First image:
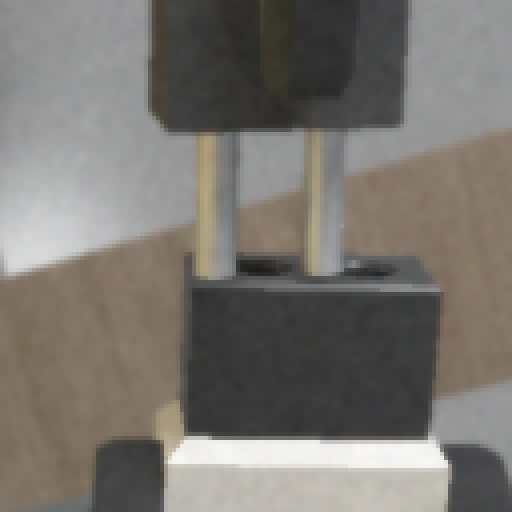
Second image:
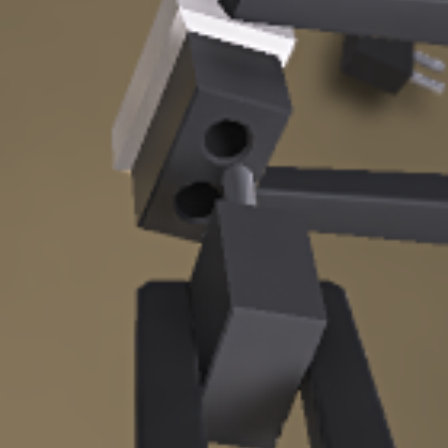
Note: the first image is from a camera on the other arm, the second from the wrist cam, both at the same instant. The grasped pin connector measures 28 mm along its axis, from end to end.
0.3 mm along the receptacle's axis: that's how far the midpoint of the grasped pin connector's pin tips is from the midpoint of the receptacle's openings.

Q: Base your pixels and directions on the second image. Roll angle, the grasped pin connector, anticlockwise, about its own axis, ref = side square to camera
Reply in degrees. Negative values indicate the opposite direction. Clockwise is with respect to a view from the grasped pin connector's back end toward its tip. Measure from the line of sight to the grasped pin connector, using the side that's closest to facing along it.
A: -22

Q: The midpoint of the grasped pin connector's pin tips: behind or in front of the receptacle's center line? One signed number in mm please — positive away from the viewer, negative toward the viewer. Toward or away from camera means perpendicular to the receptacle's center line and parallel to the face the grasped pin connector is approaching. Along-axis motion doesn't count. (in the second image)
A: 4.5

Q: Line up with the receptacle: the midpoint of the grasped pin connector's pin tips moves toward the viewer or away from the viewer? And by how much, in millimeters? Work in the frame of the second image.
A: 4.5 mm toward

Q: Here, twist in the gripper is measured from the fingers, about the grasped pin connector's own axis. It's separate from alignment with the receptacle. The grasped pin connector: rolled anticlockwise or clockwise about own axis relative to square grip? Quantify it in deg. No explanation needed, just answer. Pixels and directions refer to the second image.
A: 11° clockwise

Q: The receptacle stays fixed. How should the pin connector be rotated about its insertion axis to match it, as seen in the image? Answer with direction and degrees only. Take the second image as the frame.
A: clockwise 6 degrees

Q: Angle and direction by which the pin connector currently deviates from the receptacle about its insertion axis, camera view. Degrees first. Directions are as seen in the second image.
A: 6° counterclockwise

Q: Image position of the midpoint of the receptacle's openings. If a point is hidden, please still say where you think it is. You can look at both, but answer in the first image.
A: (309, 268)

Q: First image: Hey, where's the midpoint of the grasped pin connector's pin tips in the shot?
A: (267, 272)

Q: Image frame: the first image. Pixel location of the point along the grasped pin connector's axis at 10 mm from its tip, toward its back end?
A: (272, 138)

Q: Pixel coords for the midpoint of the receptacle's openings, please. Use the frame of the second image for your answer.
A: (212, 172)

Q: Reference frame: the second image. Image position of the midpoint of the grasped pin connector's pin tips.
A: (227, 207)

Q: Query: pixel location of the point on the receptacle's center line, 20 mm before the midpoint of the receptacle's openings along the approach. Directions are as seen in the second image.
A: (231, 286)

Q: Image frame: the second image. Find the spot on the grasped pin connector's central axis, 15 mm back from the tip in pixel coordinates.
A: (240, 294)

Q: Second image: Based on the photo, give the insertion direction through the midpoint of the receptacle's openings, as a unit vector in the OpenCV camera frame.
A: [0.01, -0.62, 0.78]

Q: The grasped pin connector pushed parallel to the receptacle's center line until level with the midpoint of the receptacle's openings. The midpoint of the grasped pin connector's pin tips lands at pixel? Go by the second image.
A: (226, 206)

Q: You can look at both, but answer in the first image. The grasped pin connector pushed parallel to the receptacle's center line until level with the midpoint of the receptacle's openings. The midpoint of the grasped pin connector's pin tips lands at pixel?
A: (267, 276)

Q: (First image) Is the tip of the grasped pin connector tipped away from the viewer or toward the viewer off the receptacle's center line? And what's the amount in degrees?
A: 0°
